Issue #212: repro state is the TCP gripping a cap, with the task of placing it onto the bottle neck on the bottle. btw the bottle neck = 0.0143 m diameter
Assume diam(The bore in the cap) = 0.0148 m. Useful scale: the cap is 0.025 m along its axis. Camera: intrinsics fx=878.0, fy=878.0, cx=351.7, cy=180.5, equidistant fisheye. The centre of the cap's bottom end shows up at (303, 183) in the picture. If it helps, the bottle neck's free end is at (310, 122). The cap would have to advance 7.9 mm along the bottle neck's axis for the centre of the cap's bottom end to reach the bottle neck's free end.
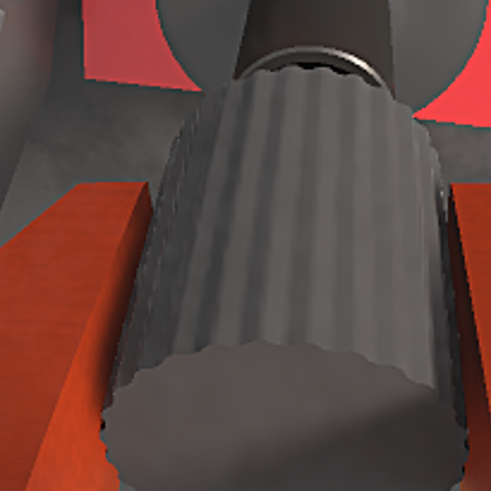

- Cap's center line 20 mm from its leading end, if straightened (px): (287, 394)
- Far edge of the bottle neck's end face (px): (305, 188)
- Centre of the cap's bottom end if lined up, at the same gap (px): (306, 182)
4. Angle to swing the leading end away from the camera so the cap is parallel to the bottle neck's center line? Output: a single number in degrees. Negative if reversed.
0
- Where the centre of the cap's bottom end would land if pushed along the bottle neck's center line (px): (308, 123)
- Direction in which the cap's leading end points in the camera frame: [0.01, -0.62, 0.78]
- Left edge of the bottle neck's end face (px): (225, 115)
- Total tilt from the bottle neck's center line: 0°
